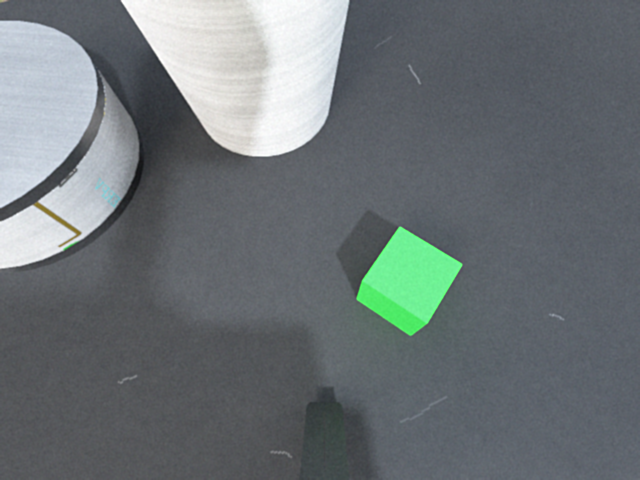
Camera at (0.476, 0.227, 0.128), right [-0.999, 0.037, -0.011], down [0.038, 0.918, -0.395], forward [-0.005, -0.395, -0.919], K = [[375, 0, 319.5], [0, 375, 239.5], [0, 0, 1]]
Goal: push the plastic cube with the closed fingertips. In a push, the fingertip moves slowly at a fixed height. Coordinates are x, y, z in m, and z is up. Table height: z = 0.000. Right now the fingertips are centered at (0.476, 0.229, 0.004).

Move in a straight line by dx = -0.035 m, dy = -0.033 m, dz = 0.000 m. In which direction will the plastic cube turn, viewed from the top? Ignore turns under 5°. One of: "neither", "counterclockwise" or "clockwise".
counterclockwise
